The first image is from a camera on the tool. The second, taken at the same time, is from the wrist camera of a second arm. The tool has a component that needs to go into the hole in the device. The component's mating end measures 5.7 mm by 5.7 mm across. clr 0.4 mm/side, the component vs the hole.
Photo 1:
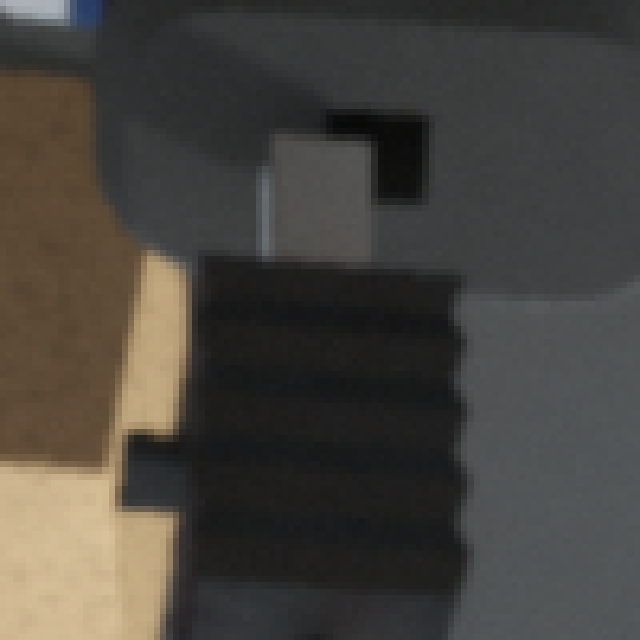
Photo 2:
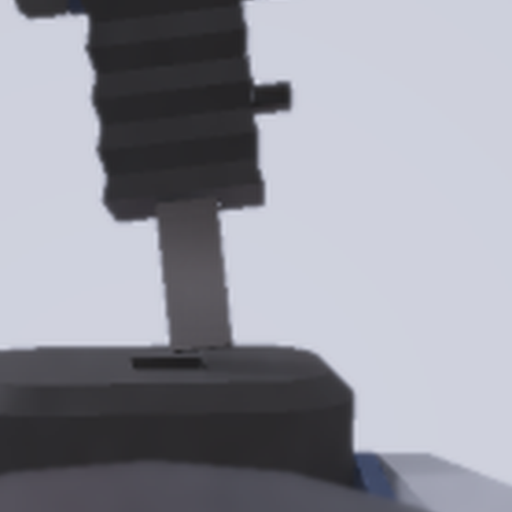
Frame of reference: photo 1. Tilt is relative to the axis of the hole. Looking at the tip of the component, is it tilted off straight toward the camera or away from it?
Toward
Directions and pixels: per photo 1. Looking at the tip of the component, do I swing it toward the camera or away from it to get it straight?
Away
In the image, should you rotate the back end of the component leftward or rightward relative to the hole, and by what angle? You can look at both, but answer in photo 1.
Leftward, 6.3°
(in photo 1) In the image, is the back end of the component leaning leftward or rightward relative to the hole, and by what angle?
Rightward, 6.3°
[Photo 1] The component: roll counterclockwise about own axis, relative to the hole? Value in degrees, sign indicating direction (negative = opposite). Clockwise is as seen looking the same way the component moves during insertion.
-6.9
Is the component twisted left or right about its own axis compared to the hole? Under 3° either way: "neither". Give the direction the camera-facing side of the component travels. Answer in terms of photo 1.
right
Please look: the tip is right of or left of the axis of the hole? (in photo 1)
left
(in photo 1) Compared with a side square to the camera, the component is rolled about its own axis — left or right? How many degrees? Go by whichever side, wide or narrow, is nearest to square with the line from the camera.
right, 7.0°
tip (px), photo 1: (315, 169)
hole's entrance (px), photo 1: (371, 157)
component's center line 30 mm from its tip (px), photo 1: (311, 608)
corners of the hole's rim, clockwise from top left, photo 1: (316, 107), (429, 115), (424, 205), (314, 197)
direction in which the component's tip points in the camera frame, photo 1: [0.01, -0.87, 0.50]
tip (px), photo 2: (202, 349)
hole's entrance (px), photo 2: (168, 363)
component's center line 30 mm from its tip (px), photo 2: (167, 23)
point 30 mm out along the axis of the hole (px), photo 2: (168, 26)
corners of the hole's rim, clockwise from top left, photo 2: (131, 357), (200, 356), (207, 369), (135, 370)
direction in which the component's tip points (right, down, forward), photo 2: [0.11, 0.99, 0.02]
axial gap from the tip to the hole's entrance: 1 mm
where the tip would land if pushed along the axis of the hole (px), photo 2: (202, 362)
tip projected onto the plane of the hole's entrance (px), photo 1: (317, 156)
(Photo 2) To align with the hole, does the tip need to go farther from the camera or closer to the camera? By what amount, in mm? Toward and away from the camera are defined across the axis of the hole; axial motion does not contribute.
closer, 1 mm
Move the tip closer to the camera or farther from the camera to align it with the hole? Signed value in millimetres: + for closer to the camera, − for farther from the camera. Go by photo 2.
1
